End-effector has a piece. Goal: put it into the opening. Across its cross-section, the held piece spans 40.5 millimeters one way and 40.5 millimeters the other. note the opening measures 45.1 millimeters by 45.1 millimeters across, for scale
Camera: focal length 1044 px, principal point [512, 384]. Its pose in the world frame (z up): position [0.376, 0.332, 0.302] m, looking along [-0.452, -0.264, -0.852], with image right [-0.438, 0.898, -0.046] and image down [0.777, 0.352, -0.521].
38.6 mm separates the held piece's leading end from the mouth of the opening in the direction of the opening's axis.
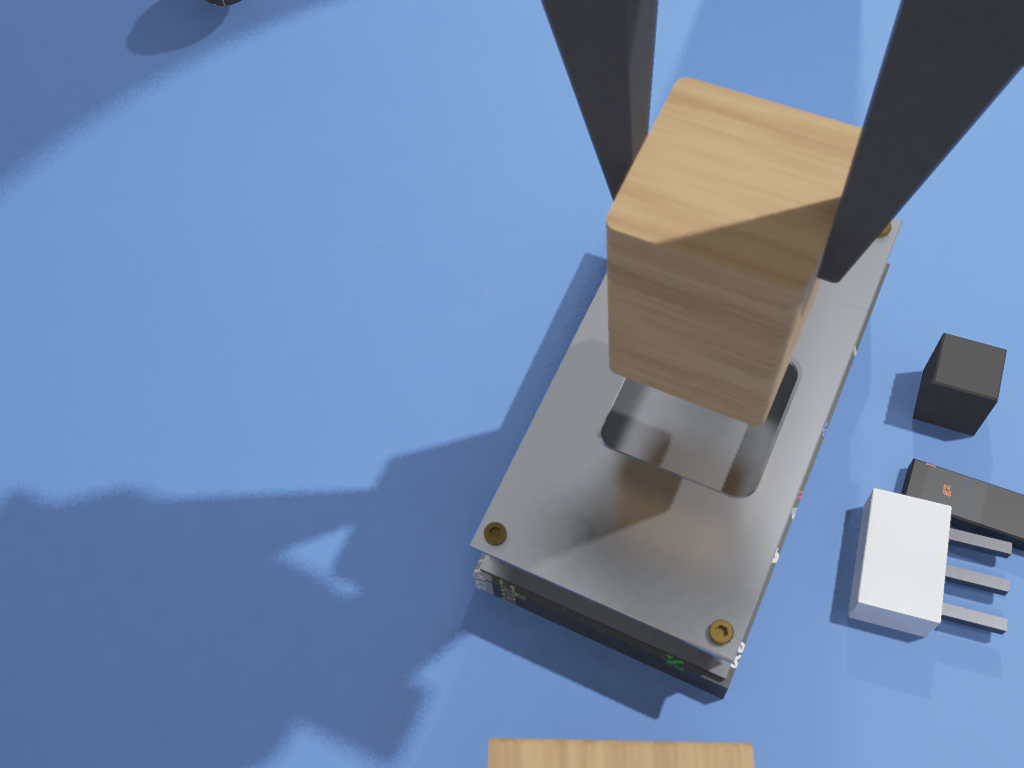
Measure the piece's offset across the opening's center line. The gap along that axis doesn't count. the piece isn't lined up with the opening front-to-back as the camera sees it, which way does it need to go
forward, toward the camera
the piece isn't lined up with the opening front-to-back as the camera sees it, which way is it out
back, away from the camera
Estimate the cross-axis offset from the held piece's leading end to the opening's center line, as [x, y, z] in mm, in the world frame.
[1.6, 0.1, -0.2]
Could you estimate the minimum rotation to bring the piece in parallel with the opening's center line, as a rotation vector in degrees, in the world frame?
[0, 0, 0]
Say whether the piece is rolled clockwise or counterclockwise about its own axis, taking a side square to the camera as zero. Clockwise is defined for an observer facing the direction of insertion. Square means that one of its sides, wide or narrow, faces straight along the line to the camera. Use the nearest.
clockwise
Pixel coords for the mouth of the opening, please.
[699, 401]
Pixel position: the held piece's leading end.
[712, 331]
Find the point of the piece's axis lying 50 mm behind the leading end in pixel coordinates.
[731, 216]
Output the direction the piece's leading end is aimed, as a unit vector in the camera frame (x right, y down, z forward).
[0.09, 0.43, 0.90]
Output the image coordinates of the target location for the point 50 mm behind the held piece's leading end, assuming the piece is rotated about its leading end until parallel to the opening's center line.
[730, 217]
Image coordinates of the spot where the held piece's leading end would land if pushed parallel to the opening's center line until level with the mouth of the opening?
[701, 396]
